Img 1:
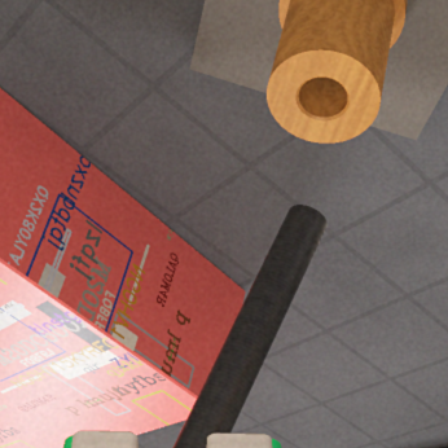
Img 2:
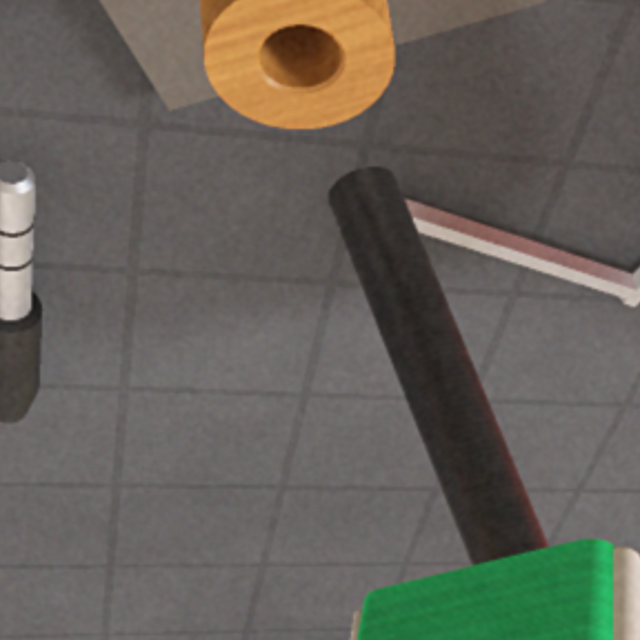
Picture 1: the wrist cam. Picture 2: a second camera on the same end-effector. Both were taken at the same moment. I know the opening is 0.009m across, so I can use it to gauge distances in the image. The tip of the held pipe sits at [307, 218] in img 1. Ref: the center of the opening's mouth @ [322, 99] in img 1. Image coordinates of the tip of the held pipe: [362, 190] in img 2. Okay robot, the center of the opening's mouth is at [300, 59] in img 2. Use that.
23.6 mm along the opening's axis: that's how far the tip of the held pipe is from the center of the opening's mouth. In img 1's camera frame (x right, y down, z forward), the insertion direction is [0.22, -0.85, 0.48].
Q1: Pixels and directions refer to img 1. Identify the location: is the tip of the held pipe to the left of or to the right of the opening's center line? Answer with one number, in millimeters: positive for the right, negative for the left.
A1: 1.8
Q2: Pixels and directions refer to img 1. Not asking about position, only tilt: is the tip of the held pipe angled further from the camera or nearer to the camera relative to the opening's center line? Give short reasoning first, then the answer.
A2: If it were straight, the held pipe would be seen about 48° from end-on
It's seen about 57° from end-on
Its tail end leans 57 - 48 = 9° further from the camera, so its tip points nearer to the camera
So: nearer
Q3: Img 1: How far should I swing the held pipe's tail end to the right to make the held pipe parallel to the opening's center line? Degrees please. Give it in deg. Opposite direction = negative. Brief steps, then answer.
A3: Tip at [307, 218]
30 mm back along its center line: [239, 360]
If it were straight, that would be at [278, 359]
The difference has a component of 38.0 px to the left
At about 6.21 px/mm, that's 38.0 / 6.21 = 6.1 mm
Its tail end leans asin(6.1 / 30) = 12° that way, so its tip points to the right
So: 12
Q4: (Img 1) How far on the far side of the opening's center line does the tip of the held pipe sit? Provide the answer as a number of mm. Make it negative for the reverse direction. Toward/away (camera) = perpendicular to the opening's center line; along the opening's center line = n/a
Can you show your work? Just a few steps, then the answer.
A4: Img 1: tip at [307, 218], opening at [322, 99]
Img 2: tip at [362, 190], opening at [300, 59]
Let g be the gap along the axis, d the offset away from img 1's camera, and s the offset to the right in img 1
s ≈ 1.8 mm
In img 1 it looks 19.8 mm out along the axis: 0.65 g + 0.76 d - 0.01 s = 19.8
In img 2 it looks 12.9 mm out along the axis: 0.67 g - 0.31 d - 0.67 s = 12.9
Solving: g = 23.7 mm, d = 5.8 mm
So: 5.8
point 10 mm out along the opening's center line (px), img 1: [314, 137]
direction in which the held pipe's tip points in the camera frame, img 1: [0.41, -0.85, 0.33]
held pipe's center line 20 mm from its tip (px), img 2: [428, 354]
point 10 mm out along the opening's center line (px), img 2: [308, 125]
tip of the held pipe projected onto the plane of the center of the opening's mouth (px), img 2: [339, 28]
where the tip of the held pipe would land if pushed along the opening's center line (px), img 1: [326, 125]
